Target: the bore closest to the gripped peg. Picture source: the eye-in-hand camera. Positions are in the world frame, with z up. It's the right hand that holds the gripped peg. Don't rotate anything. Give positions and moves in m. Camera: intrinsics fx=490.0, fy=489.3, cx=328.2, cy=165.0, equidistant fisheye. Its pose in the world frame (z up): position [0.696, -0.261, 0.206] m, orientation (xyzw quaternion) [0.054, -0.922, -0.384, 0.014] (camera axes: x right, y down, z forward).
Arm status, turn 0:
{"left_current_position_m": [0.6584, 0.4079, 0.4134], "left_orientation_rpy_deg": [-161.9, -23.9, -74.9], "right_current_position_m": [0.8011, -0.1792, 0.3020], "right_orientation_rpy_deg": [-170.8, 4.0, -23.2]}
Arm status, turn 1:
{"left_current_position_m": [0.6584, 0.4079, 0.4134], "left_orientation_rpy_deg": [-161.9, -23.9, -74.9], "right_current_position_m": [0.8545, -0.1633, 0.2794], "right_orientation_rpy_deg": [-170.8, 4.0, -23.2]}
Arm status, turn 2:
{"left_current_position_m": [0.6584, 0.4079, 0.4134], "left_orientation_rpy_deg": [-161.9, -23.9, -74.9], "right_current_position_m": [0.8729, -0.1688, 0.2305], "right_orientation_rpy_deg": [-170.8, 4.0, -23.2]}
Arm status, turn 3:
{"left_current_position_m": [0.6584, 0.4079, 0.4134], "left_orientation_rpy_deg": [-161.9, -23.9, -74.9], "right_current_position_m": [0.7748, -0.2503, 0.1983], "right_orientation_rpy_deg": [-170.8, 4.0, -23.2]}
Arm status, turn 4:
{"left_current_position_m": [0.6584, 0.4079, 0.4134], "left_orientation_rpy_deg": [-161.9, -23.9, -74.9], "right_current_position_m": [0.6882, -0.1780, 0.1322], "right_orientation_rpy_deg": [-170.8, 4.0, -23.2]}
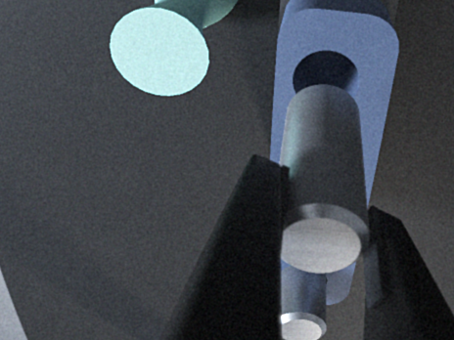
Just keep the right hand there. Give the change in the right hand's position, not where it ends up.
[0.0000, 0.0000, 0.0000]

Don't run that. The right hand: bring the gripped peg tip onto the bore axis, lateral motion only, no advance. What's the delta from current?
[-0.0007, -0.0014, -0.0003]

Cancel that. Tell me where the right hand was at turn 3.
[0.7748, -0.2503, 0.1983]

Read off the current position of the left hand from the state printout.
[0.6584, 0.4079, 0.4134]
